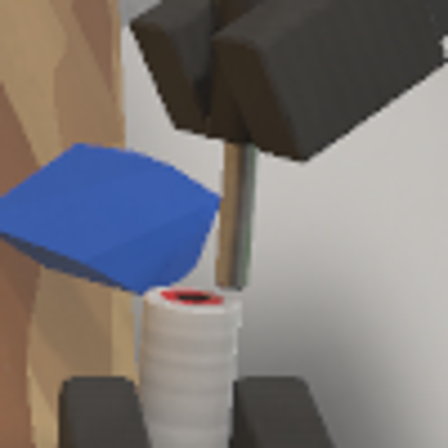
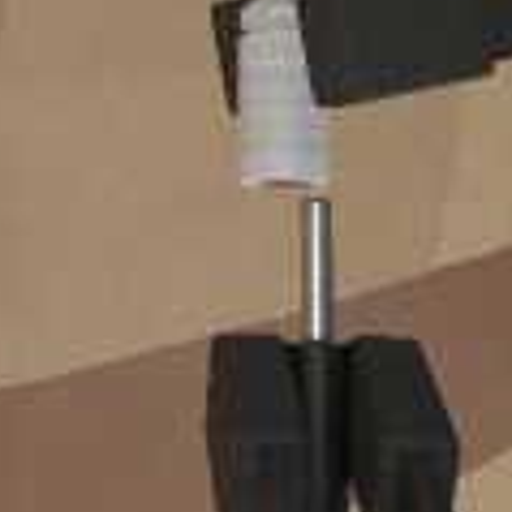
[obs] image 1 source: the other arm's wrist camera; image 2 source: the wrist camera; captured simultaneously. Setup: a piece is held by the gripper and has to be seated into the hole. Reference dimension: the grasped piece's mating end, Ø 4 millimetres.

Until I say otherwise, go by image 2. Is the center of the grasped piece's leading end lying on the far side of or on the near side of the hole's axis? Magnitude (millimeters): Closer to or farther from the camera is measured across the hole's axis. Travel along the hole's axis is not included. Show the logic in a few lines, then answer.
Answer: Image 2: tip at (316, 197), hole at (284, 184)
Image 1: tip at (230, 287), hole at (191, 297)
Let g be the gap along the axis, d the offset away from image 2's camera, and s the offset to the right in image 2
s ≈ 3.9 mm
In image 2 it looks 1.7 mm out along the axis: 1.0 g + 0.08 d = 1.7
In image 1 it looks 4.5 mm across the axis (right is positive): -0.71 d + 0.71 s = 4.5
Solving: g = 1.9 mm, d = -2.4 mm
Answer: near side, 2.4 mm
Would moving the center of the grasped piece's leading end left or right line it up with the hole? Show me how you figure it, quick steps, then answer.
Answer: Tip at (316, 197), hole at (284, 184)
Gap along the axis ≈ 1.9 mm
Pushed straight in, it lands at (315, 183)
Its miss has a component of 31.4 px right
Scale that way ≈ 7.96 px/mm
Offset = 31.4 / 7.96 = 3.9 mm
Answer: left
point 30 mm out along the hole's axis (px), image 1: (210, 49)
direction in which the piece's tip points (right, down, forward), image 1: [-0.05, 0.99, 0.12]
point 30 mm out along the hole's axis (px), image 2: (285, 423)
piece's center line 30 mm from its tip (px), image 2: (317, 441)
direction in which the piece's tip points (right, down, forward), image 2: [0.02, -0.99, 0.16]
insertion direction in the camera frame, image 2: [0.02, -0.99, 0.16]
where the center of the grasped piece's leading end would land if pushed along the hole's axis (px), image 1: (229, 303)
